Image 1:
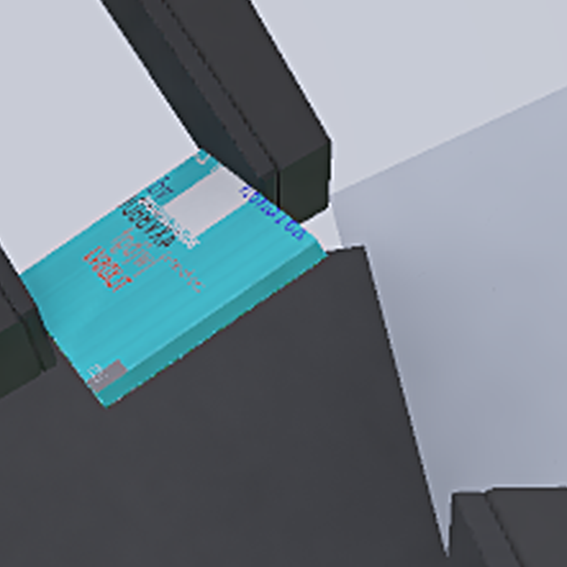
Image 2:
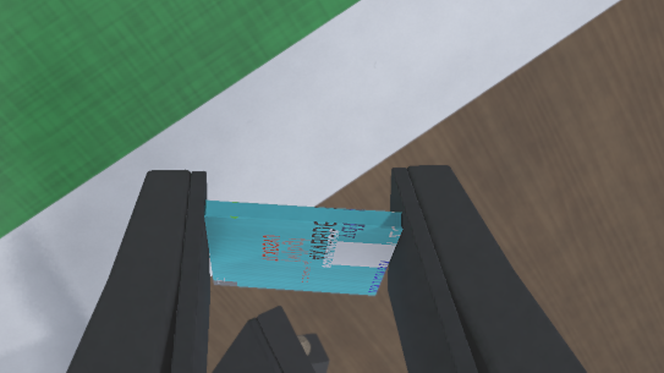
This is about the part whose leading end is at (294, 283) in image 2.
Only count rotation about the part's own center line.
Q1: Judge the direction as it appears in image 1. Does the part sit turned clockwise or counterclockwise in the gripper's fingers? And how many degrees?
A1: 5 degrees counterclockwise
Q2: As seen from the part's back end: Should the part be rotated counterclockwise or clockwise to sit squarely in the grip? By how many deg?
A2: 5 degrees counterclockwise
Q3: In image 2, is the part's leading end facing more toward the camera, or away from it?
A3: away
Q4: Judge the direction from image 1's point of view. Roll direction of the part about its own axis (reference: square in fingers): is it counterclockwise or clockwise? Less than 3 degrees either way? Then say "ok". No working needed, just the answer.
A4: counterclockwise
